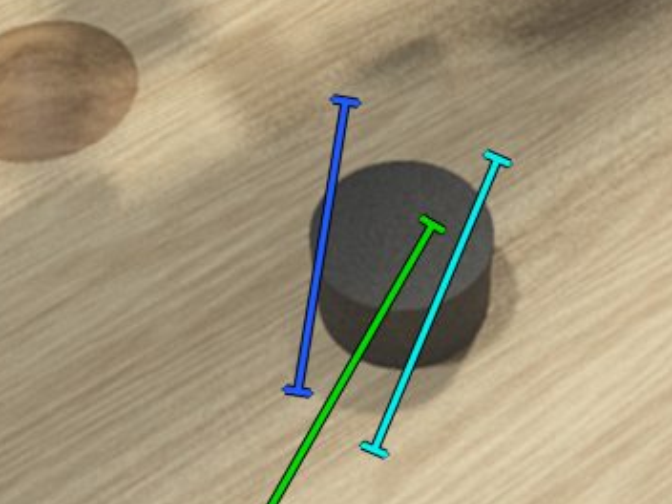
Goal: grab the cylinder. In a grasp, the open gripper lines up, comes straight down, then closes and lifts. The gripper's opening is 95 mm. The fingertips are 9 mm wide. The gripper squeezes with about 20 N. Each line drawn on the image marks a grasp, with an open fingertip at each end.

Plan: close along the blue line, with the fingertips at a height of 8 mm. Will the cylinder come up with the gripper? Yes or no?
No
